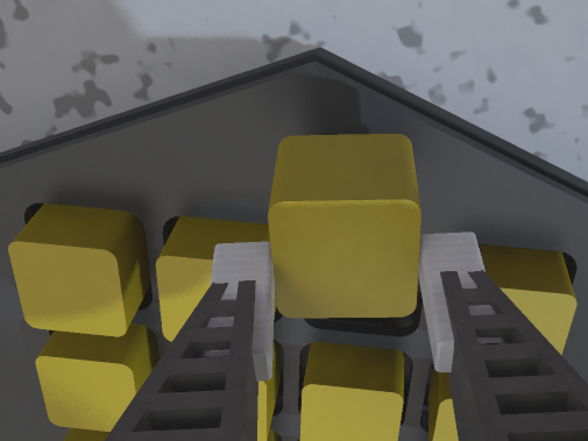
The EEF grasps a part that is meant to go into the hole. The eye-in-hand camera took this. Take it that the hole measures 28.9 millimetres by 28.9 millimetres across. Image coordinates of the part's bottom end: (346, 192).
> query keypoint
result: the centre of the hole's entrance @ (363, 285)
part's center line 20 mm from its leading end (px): (345, 254)
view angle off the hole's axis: 35°
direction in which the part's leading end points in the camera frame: [0.03, -0.62, 0.78]
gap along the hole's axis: 17.6 mm
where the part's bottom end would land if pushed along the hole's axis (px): (352, 152)
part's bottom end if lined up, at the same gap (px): (358, 332)
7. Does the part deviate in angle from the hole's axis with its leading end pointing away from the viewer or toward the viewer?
toward
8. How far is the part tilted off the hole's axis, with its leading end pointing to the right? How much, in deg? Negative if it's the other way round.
-5
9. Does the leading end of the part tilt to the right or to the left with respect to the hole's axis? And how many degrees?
left, 5°
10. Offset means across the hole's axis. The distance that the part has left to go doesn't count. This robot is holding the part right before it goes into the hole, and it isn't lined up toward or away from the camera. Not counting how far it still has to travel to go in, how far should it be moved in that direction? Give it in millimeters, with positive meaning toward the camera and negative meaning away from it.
-33.5 mm
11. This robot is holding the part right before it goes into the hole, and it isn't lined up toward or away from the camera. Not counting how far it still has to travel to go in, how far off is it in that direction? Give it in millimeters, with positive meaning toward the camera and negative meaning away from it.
+33.5 mm
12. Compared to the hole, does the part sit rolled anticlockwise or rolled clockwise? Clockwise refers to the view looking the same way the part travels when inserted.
anticlockwise
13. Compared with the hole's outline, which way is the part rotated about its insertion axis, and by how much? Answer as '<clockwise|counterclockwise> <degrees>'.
counterclockwise 5
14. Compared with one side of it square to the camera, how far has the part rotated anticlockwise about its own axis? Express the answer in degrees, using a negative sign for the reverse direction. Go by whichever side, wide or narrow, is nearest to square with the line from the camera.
2
